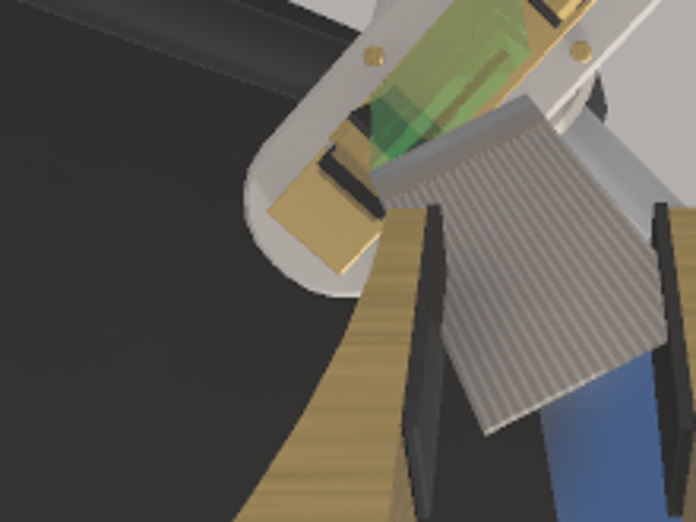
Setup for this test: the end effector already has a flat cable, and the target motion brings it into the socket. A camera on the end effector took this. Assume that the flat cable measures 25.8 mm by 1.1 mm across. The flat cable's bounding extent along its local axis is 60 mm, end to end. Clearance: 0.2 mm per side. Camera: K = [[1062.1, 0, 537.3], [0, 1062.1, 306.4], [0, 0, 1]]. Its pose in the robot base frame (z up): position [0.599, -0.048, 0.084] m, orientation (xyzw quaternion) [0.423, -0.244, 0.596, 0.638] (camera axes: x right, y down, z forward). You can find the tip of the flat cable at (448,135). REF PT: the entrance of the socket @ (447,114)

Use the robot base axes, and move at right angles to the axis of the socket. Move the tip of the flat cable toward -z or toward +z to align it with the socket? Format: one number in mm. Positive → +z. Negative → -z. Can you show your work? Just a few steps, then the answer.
Move to the right ≈ 0.0 mm, along [0.25, 0.49, 0.83]
Move further from the camera ≈ 0.0 mm, along [-0.59, -0.60, 0.53]
z: 0.0 × 0.83 + 0.0 × 0.53 = 0.0 mm
So: 0.0
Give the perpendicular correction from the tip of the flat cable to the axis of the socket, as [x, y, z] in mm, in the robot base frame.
[0.0, 0.0, 0.0]
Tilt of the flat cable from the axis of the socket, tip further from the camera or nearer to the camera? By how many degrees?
Further, 7°
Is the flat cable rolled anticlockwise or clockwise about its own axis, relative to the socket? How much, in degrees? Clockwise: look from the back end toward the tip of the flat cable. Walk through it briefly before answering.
Across its tip, its midline runs from (369,175) to (527,96)
Matched to the socket, that would run from (397,203) to (502,64)
So it's rolled about 29° clockwise
So: Clockwise, 29°
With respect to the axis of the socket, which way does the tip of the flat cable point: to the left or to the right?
Left
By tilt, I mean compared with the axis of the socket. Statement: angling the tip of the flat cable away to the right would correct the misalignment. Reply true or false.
true
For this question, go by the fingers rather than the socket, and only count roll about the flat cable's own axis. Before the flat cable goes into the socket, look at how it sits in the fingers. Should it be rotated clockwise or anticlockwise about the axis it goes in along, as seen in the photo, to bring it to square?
It should be rotated clockwise.
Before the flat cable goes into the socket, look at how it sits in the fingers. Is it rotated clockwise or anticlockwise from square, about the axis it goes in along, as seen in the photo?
It's rotated anticlockwise from square.
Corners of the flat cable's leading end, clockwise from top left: (367,172), (525,92), (528,99), (371,178)
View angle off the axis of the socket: 31°
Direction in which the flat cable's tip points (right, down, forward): [-0.32, -0.54, 0.78]
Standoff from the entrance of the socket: 5.8 mm
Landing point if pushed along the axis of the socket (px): (447,114)
